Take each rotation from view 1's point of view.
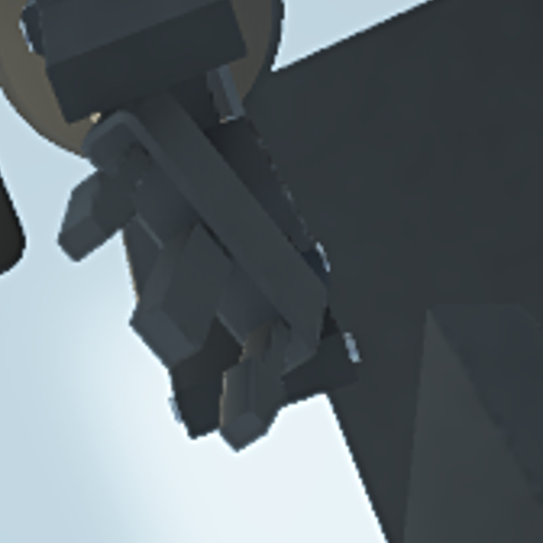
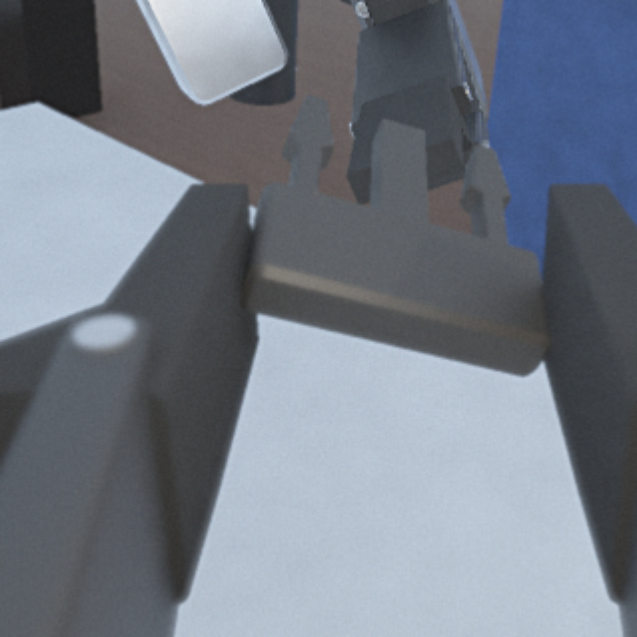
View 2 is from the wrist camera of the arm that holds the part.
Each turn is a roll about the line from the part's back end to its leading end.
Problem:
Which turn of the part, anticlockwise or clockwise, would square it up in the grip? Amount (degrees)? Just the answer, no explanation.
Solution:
Clockwise, 19°
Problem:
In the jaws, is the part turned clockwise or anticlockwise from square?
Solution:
Anticlockwise
